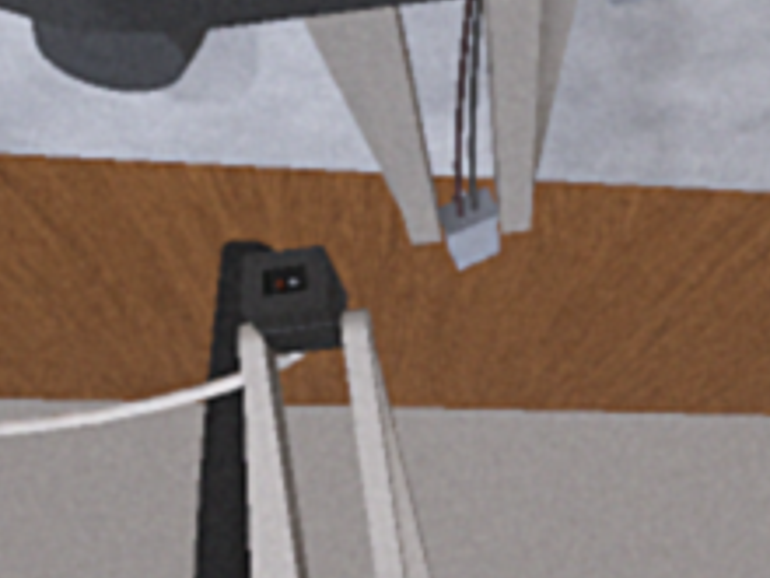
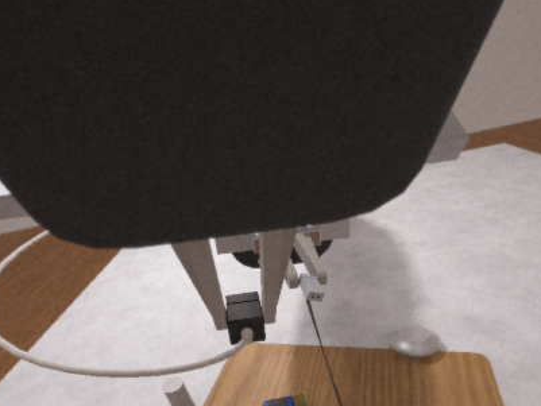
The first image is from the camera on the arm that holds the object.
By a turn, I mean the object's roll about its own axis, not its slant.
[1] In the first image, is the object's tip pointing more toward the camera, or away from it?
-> Away
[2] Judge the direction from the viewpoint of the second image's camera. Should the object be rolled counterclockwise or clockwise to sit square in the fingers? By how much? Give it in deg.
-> Counterclockwise, 18°
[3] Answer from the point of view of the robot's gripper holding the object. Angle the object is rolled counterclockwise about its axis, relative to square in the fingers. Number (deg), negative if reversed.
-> 18
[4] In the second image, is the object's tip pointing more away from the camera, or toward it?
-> Toward
